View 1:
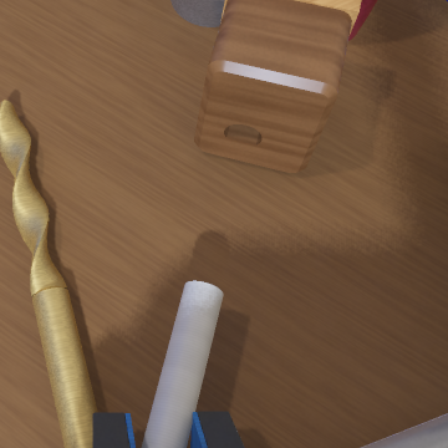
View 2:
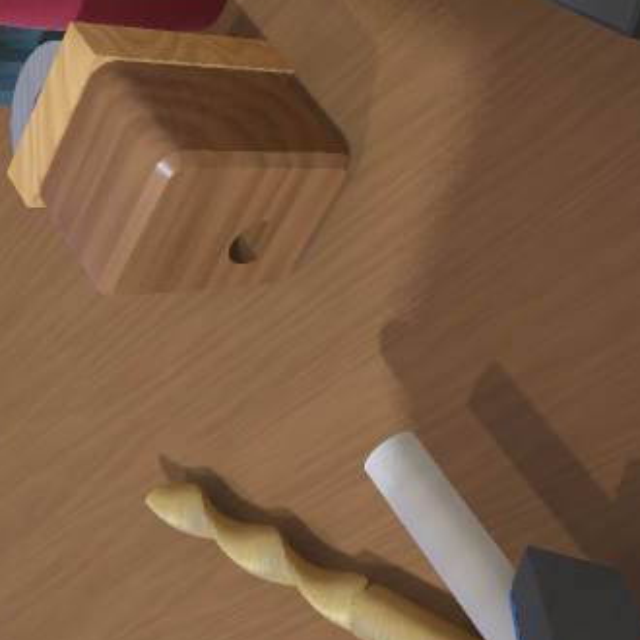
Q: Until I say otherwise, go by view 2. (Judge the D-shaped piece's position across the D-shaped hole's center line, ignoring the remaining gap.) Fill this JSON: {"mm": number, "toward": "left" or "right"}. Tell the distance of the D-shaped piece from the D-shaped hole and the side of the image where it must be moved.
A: {"mm": 2, "toward": "right"}
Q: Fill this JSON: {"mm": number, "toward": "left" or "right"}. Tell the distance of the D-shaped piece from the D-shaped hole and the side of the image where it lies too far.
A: {"mm": 2, "toward": "left"}
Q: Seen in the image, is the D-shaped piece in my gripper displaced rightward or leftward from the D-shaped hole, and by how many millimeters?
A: Leftward, 2 mm
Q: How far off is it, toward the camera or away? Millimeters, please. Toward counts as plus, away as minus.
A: +3 mm
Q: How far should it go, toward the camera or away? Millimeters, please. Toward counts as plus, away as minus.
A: -3 mm
